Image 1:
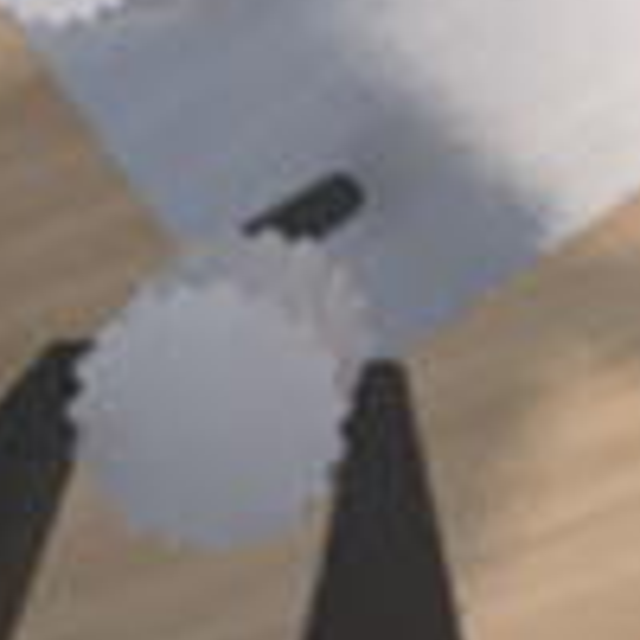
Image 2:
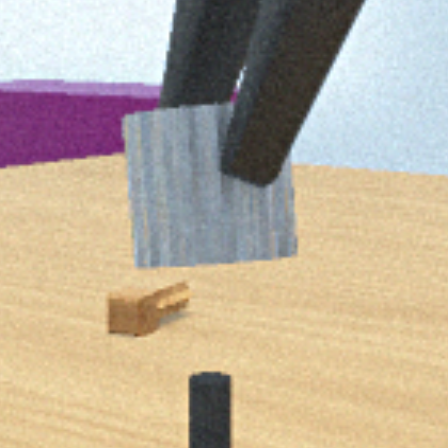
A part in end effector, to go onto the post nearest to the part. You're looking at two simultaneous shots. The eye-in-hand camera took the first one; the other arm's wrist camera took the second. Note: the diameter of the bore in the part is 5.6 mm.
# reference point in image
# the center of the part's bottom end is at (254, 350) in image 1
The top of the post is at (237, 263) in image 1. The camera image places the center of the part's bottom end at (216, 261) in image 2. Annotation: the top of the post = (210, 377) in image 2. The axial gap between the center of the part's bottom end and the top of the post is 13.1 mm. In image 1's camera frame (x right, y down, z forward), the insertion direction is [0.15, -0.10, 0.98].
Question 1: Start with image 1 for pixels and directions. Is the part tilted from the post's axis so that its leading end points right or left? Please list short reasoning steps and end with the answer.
Leading end at (254, 350)
10 mm back along its center line: (231, 385)
If it were straight, that would be at (210, 385)
The difference has a component of 19.9 px right
At about 12.46 px/mm, that's 19.9 / 12.46 = 1.6 mm
Its back end leans asin(1.6 / 10) = 9° that way, so its leading end points left
Answer: left
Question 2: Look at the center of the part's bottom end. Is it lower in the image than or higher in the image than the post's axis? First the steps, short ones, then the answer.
Leading end at (254, 350), post at (237, 263)
Gap along the axis ≈ 13.1 mm
Pushed straight on, it lands at (304, 310)
Its miss has a component of 44.1 px down in the image
Scale that way ≈ 11.13 px/mm
Offset = 44.1 / 11.13 = 4.0 mm
Answer: lower
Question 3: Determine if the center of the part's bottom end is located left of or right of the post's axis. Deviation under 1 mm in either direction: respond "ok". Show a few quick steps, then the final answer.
Leading end at (254, 350), post at (237, 263)
Gap along the axis ≈ 13.1 mm
Pushed straight on, it lands at (304, 310)
Its miss has a component of 66.3 px right
Scale that way ≈ 10.91 px/mm
Offset = 66.3 / 10.91 = 6.1 mm
Answer: right
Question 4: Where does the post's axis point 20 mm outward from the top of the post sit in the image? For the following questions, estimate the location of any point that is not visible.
(149, 321)
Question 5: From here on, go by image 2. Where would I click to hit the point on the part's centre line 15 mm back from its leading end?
(207, 140)
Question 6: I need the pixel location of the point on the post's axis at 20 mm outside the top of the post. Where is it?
(210, 214)
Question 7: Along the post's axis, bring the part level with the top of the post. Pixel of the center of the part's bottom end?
(215, 362)
